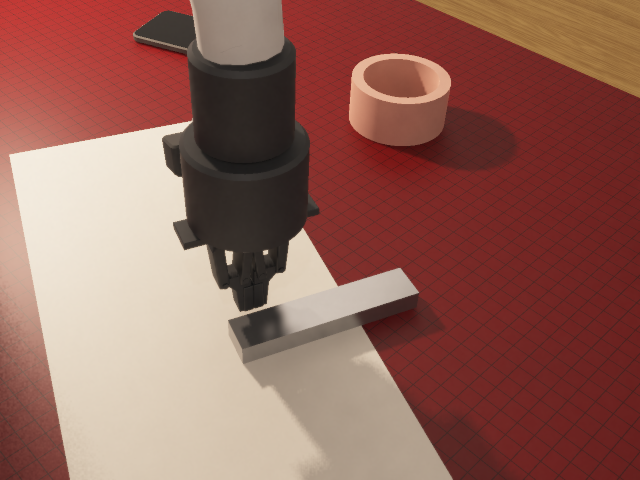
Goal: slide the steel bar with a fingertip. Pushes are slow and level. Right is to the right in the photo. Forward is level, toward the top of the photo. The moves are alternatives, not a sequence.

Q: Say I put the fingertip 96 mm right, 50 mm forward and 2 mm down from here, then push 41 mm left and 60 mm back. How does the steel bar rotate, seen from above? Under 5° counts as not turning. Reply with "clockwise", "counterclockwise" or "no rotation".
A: clockwise

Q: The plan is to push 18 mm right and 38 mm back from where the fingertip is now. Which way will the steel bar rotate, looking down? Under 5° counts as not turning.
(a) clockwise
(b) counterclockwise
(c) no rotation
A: b

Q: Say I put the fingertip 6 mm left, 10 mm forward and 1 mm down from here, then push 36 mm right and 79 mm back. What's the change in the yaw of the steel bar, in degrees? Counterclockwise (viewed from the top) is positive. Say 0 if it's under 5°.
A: 44

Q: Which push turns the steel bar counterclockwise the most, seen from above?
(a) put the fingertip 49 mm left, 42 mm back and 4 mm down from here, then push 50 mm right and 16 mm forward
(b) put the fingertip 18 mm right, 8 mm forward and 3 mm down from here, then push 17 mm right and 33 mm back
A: (b)

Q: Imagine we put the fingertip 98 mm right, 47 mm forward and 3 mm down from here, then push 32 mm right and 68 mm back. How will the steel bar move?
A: It slides, and turns clockwise by about 40° (seen from above).

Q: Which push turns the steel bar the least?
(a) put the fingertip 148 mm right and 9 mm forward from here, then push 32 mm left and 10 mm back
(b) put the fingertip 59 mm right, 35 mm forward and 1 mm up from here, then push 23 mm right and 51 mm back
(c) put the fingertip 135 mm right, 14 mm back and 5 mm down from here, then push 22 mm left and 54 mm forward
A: (a)

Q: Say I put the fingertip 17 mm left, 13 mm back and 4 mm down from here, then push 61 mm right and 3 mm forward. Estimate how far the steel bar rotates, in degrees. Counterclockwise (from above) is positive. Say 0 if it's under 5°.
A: 14
